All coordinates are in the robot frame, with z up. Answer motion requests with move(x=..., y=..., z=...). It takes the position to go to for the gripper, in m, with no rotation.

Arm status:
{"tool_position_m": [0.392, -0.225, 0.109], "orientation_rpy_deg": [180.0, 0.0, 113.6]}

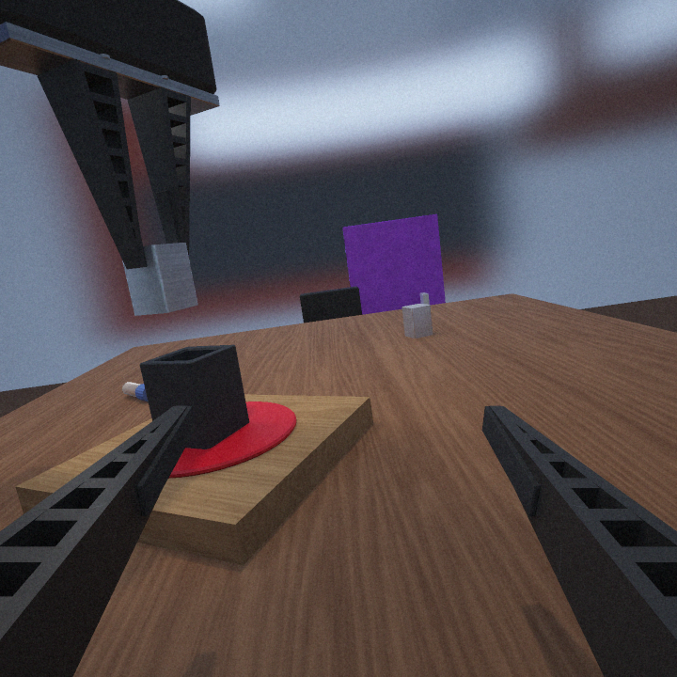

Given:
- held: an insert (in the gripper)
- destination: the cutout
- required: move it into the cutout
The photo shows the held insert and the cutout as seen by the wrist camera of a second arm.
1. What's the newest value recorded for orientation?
[180.0, 0.0, 113.6]

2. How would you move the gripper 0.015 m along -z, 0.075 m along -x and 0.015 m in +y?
move(x=0.317, y=-0.210, z=0.094)
